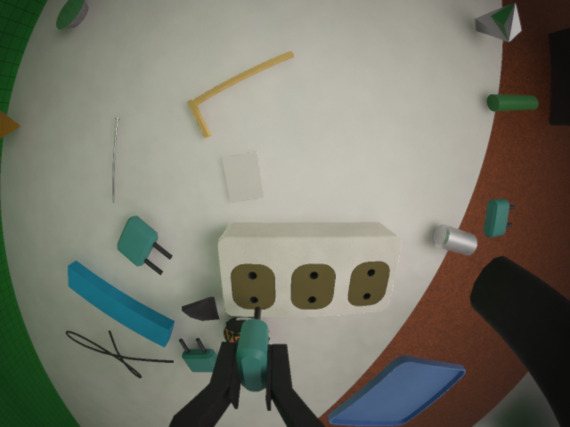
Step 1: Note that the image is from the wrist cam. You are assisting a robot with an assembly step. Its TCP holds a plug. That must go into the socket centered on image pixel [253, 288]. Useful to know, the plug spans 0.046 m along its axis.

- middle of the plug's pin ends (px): (258, 320)
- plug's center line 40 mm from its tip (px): (253, 367)
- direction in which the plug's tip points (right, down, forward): [0.00, -0.24, 0.97]
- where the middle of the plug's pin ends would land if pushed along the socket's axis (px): (260, 309)
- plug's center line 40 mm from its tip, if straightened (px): (253, 367)
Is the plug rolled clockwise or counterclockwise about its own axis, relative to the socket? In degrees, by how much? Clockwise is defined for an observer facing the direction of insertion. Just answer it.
0°
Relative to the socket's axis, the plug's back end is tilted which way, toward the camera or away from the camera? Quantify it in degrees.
0°
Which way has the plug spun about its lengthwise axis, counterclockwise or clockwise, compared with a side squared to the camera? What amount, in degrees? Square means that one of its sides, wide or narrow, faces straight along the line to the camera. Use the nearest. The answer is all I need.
counterclockwise, 8°
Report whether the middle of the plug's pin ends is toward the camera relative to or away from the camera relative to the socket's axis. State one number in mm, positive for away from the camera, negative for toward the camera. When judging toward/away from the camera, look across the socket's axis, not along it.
16.6
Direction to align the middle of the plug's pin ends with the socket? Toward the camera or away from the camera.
toward
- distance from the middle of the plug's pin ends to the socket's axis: 17.9 mm
